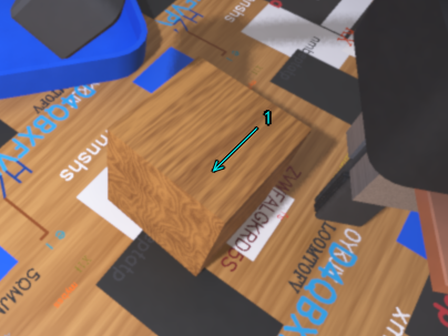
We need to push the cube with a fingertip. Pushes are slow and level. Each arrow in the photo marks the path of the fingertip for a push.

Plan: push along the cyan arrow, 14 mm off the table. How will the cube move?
It slides along with almost no turn.
